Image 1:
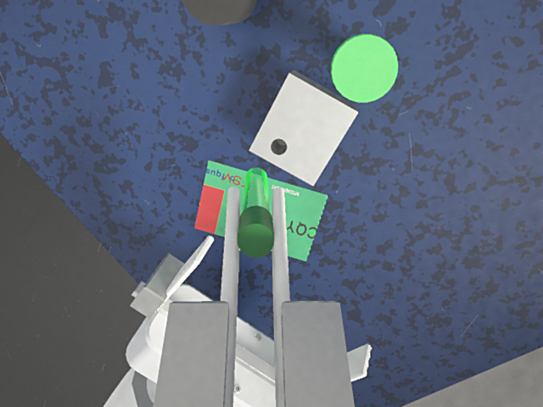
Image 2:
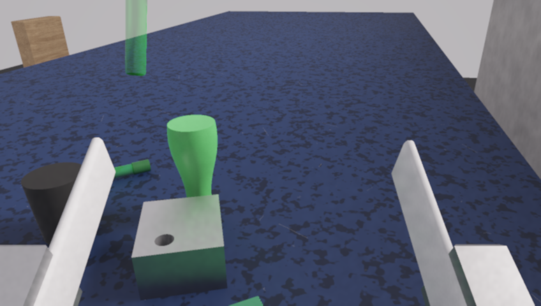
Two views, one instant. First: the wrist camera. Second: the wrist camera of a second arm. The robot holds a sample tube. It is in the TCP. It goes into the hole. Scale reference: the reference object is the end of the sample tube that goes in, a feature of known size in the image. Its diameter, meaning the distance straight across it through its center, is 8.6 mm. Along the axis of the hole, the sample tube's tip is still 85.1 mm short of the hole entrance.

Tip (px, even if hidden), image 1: (256, 177)
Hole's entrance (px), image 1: (278, 147)
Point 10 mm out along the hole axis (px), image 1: (276, 151)
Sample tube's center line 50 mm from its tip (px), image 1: (255, 227)
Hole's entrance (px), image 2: (164, 240)
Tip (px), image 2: (135, 74)
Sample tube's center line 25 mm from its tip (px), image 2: (136, 14)
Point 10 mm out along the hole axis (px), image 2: (161, 224)
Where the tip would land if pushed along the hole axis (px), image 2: (161, 231)
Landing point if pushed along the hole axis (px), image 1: (281, 134)
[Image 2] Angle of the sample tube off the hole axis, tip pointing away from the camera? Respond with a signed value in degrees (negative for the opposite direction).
-4
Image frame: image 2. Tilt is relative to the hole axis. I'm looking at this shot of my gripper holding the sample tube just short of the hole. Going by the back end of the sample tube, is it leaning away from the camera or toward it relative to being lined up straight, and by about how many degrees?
Away from the camera, 4°
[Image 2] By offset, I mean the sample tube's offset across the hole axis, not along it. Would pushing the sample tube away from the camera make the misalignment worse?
Yes
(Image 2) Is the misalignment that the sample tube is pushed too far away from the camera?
Yes
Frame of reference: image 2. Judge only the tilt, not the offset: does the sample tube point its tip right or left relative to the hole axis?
Left
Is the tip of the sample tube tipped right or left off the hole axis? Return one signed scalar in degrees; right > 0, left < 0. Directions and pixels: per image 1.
-10
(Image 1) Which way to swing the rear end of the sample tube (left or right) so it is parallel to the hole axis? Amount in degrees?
Left, 10°
